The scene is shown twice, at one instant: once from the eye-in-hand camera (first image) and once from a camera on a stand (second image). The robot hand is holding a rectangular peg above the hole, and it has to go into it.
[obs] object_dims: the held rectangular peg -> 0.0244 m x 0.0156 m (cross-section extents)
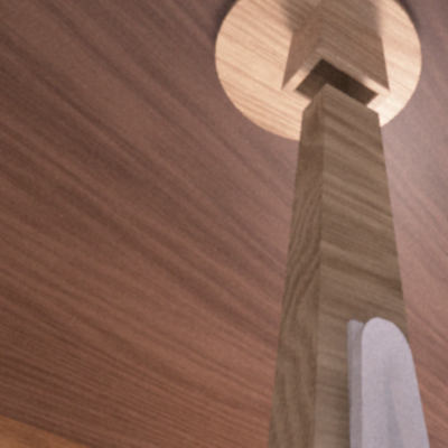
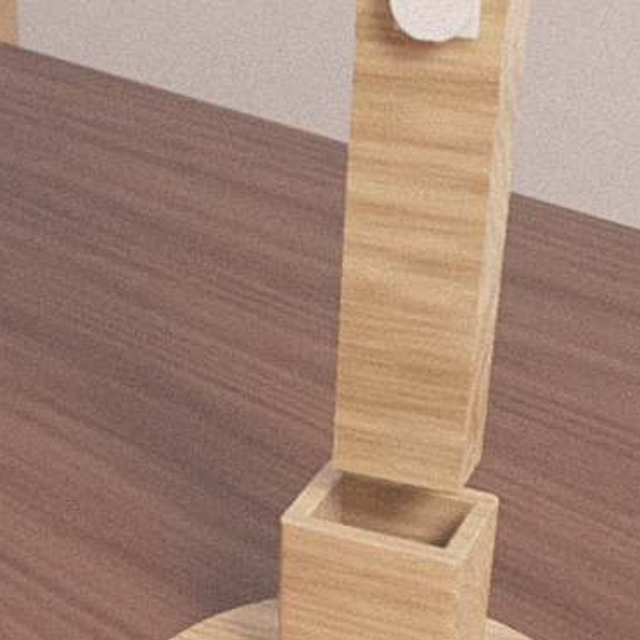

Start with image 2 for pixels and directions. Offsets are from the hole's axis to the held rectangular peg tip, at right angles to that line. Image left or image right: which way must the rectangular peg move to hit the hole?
Image left

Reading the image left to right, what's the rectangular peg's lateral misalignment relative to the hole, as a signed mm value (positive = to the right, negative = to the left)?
+2.4 mm

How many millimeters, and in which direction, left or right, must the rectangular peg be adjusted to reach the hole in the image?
2.4 mm, left
